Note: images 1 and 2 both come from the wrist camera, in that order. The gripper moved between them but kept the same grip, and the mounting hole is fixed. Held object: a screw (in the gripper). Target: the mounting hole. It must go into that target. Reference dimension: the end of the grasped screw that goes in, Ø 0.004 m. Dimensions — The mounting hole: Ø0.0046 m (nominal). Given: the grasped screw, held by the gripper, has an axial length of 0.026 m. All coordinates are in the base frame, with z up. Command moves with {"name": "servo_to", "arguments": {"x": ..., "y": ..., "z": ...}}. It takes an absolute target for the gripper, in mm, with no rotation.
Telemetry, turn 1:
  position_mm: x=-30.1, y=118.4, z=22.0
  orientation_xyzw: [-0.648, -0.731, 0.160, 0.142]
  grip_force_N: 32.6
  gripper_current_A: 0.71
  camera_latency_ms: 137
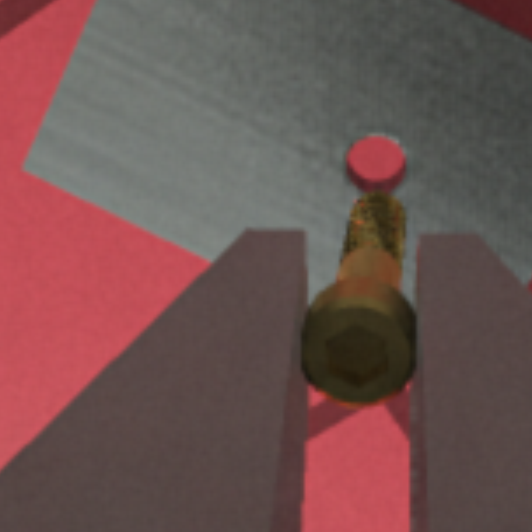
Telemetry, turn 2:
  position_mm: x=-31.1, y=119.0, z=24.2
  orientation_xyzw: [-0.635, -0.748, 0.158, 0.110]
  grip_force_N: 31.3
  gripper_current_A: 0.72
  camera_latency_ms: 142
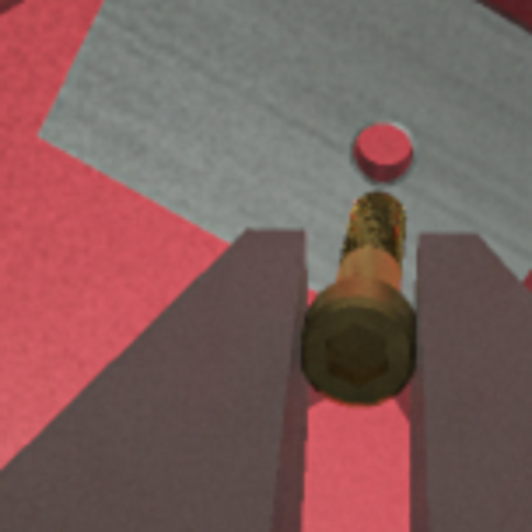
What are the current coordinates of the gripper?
x=-31.1, y=119.0, z=24.2
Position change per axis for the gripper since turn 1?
x=-1.0, y=0.6, z=2.2
